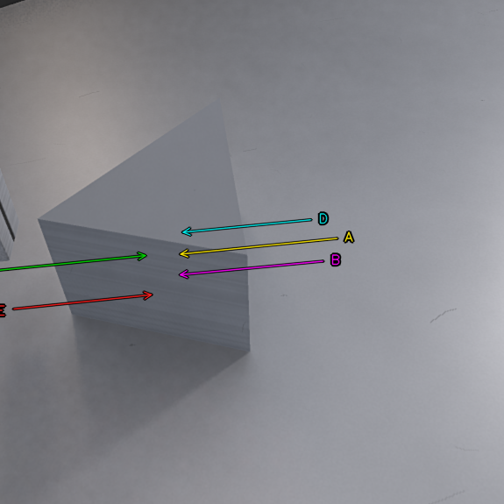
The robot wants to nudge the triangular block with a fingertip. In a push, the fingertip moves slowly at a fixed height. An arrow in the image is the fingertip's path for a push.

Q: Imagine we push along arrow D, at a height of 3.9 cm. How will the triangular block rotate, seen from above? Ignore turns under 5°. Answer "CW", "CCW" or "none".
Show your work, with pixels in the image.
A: The push goes from (311, 219) to (183, 232).
In the image, it goes mostly left.
The center of mass is at (177, 232). Projected to the push's height, it's at (172, 193).
The push's line passes below the center of mass.
Pushing left, below the center of mass, turns it clockwise.
Answer: CW
